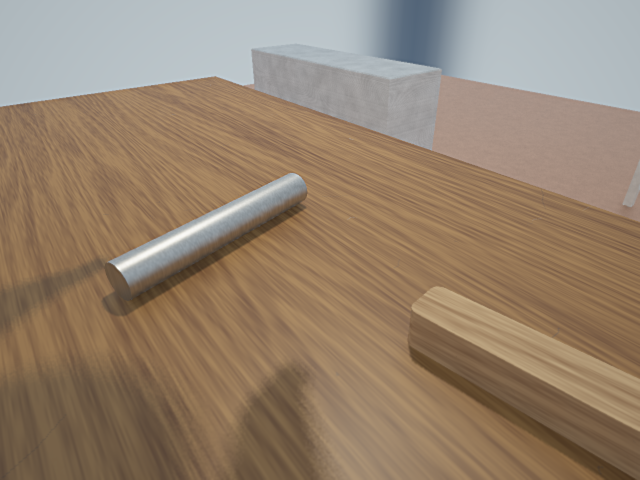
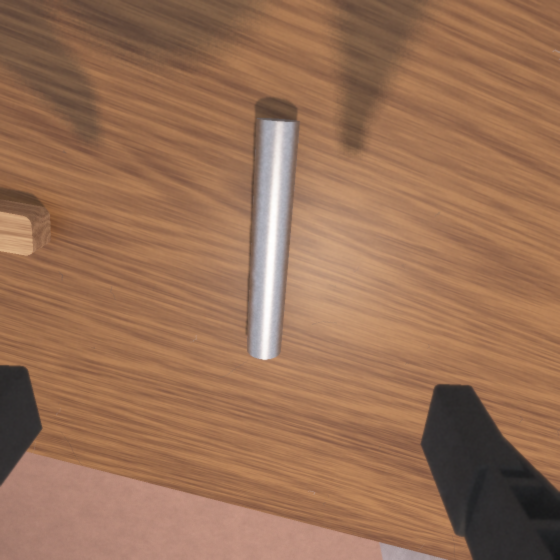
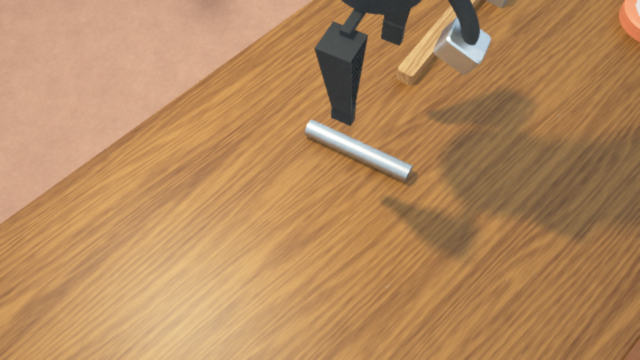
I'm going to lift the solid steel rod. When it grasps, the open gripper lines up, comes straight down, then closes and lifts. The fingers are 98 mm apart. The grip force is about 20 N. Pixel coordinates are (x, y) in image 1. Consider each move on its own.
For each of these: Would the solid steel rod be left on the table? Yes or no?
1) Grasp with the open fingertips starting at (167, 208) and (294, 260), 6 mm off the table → No
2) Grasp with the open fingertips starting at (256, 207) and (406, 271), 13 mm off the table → Yes
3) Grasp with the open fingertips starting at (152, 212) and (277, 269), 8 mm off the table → No
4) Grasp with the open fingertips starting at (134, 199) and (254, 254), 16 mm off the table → Yes
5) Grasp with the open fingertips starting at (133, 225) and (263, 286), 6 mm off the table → No
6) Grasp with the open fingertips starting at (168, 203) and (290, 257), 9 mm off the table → No
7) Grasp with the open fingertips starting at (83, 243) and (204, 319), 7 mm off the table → No
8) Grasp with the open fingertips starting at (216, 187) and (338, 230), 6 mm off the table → No
